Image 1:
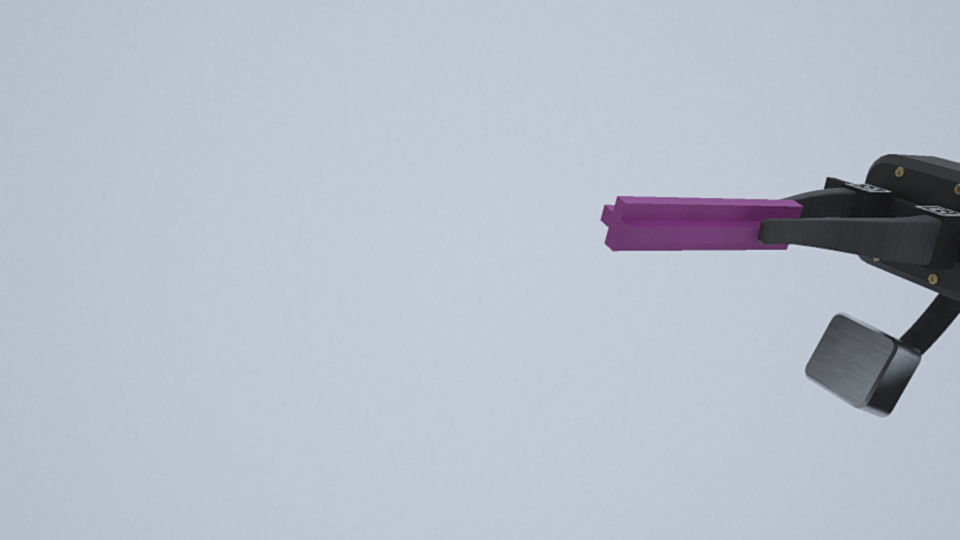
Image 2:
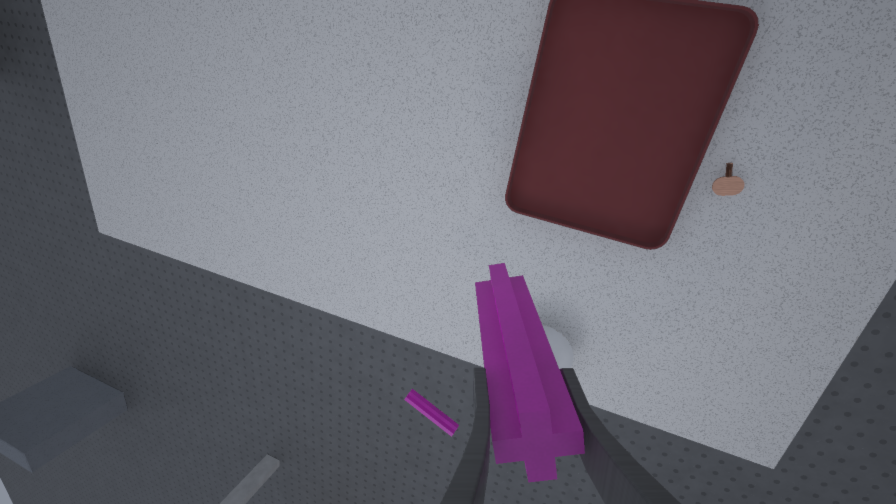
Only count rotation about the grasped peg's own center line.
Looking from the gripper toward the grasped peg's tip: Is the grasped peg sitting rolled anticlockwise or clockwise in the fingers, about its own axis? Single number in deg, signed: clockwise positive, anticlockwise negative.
-9.5
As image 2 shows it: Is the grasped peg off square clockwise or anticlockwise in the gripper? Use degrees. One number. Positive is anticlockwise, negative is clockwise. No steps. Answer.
9.5
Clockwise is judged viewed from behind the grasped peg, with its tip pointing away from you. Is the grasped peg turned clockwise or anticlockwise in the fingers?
anticlockwise
